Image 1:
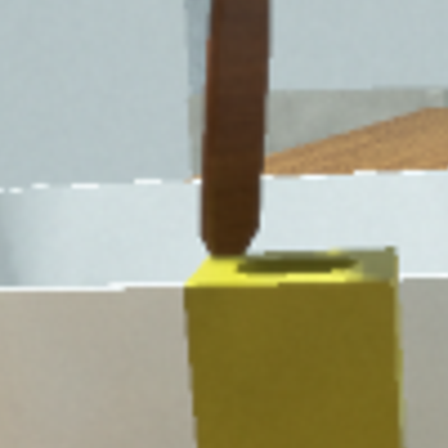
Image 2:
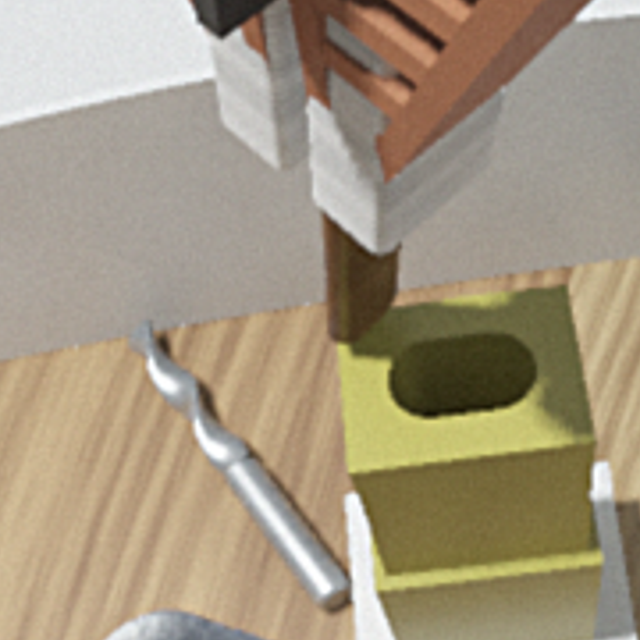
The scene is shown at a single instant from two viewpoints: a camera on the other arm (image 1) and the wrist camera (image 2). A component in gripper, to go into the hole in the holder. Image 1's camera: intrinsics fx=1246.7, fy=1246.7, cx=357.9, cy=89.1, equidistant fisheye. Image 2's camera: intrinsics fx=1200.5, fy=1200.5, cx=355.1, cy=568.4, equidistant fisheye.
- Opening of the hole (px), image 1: [295, 265]
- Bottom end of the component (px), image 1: [228, 253]
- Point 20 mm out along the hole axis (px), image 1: [287, 131]
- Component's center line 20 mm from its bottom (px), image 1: [234, 130]
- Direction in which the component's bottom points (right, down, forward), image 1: [-0.08, 0.97, 0.23]
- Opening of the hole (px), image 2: [461, 374]
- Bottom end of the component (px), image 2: [362, 325]
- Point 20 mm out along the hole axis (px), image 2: [448, 282]
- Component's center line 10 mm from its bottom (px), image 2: [363, 291]
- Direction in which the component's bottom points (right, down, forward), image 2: [0.00, 0.21, 0.98]
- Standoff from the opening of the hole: 0 mm
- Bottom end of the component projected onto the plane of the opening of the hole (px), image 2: [363, 327]
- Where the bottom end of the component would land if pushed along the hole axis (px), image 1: [228, 256]

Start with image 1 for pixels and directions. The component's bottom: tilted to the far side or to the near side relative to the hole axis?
Far side

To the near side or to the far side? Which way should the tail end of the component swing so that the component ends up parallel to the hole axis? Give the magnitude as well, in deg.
9.9 degrees to the far side

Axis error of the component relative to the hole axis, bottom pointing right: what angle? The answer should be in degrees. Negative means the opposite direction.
-6.4

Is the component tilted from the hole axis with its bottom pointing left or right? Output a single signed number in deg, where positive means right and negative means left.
-6.4

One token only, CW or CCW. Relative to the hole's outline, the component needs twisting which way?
CW

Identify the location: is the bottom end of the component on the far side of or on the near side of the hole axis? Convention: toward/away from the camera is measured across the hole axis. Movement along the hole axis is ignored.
Far side

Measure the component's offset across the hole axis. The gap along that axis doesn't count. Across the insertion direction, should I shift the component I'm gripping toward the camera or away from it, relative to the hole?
I should shift it toward the camera.

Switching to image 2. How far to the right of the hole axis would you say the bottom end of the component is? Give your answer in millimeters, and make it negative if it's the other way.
-11

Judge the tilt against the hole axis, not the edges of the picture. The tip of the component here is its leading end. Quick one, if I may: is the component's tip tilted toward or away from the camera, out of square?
Away

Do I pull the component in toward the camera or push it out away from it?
Pull it in toward the camera, 10 mm.

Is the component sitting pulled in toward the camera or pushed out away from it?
Pushed out away from the camera, 10 mm.
